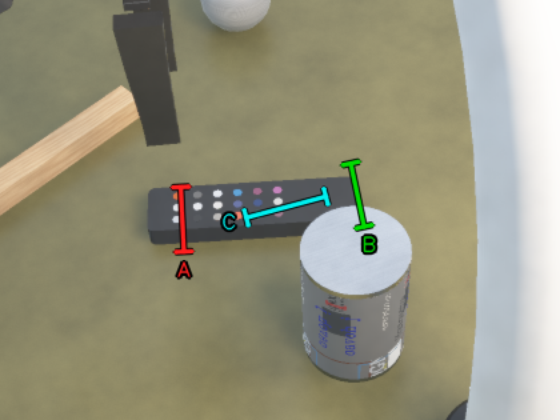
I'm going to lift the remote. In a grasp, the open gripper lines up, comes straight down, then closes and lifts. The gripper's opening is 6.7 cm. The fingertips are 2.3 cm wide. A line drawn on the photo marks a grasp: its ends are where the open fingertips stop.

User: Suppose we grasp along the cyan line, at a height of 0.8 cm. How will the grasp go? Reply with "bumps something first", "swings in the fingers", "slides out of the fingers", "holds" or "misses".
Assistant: bumps something first
